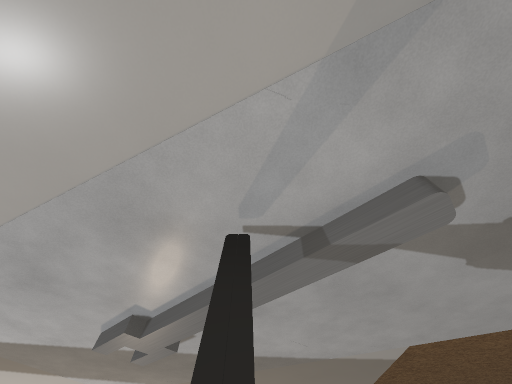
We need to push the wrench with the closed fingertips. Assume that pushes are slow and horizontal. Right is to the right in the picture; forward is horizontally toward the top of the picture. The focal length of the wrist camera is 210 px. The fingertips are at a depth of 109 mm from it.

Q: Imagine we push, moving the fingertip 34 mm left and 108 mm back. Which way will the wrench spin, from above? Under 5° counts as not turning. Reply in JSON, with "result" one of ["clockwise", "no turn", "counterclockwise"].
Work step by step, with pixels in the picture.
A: The push goes from [238, 236] to [203, 329].
In the picture, it goes mostly down.
The center of mass is at [214, 305].
The push's line passes through the center of mass.
Pushing down, through the center of mass, slides it with almost no turn.
Answer: {"result": "no turn"}

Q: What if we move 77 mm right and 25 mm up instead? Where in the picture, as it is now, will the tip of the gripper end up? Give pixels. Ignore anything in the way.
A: [417, 280]
